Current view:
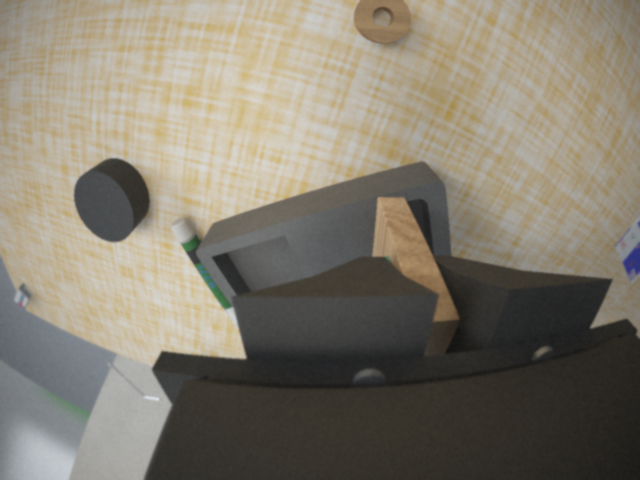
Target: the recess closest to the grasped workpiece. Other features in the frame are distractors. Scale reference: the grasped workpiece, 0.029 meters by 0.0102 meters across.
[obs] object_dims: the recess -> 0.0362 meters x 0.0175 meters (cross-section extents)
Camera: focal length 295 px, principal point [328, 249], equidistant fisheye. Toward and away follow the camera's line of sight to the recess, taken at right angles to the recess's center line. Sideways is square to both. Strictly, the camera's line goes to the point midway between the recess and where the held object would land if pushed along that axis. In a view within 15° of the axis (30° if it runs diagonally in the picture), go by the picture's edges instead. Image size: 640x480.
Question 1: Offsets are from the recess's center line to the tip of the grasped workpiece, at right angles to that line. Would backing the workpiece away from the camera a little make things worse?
No

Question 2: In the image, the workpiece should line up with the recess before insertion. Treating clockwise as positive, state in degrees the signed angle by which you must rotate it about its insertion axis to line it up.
-17°

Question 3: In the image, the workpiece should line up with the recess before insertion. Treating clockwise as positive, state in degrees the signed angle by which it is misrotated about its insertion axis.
+17°

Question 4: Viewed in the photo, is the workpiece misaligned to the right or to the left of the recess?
Left

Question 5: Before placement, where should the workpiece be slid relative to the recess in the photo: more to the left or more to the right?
It should be slid more to the right.

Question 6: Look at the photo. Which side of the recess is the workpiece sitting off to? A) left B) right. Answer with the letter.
A
